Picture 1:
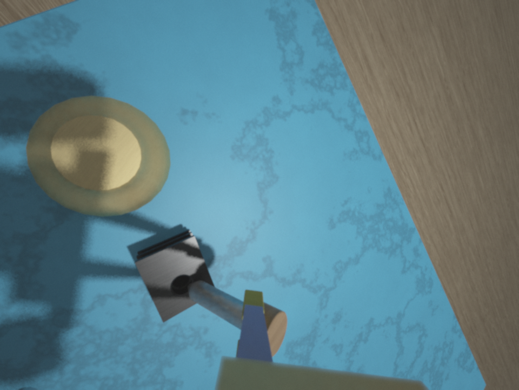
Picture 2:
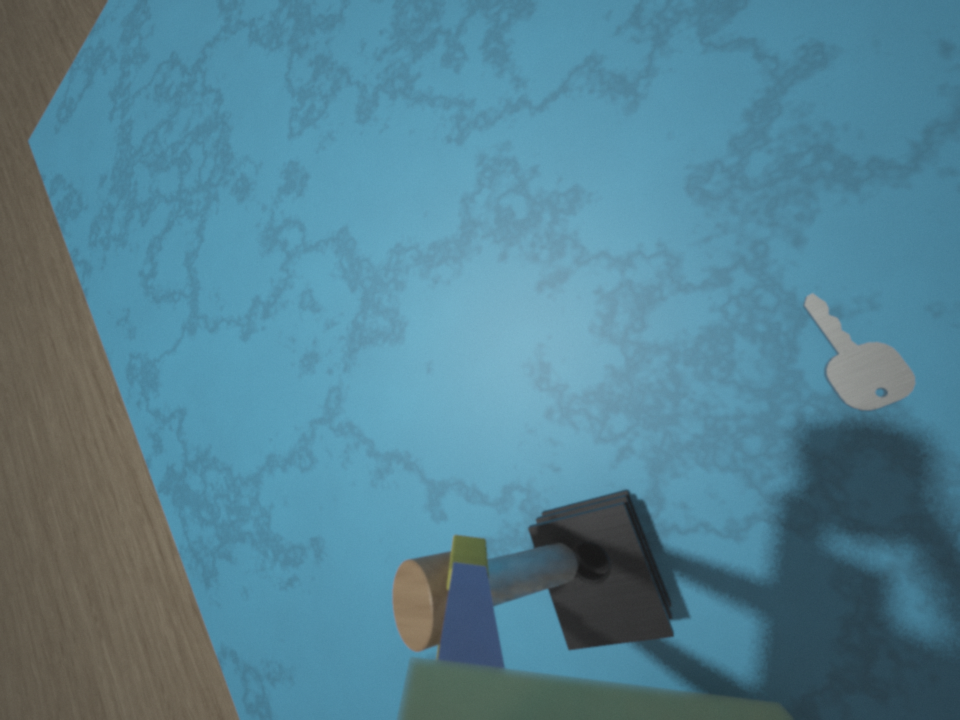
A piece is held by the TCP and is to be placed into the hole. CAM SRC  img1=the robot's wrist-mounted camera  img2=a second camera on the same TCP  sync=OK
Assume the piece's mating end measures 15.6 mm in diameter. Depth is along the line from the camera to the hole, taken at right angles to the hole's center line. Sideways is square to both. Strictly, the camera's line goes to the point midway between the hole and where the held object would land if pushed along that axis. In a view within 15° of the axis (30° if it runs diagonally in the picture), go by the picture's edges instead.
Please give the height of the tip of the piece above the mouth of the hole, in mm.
1

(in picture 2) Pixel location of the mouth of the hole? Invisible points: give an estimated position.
(589, 562)

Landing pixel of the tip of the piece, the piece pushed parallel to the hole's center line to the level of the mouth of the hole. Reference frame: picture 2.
(576, 557)

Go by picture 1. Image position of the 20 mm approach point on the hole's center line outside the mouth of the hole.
(185, 297)

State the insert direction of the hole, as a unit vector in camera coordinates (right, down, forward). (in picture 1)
[-0.43, -0.05, 0.90]

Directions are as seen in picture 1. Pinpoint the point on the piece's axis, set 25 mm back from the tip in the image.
(211, 297)

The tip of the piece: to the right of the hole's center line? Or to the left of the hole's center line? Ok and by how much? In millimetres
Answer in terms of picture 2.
6 mm left

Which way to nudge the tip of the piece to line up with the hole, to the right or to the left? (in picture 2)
right

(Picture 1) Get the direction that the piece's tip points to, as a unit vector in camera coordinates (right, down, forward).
[-0.81, -0.11, 0.58]

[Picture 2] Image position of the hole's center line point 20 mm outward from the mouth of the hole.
(582, 582)

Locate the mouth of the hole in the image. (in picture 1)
(182, 285)

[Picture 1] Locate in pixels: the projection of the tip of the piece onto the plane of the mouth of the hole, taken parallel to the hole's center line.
(189, 285)

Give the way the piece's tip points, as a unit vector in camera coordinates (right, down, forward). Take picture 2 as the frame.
[0.78, 0.12, 0.61]

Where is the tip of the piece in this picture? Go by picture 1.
(190, 286)

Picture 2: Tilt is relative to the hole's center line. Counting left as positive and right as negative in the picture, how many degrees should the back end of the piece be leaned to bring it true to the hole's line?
-28°

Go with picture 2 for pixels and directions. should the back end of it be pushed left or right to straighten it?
right

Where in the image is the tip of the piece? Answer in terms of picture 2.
(575, 558)

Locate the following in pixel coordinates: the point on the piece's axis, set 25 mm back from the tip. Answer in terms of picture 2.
(536, 569)
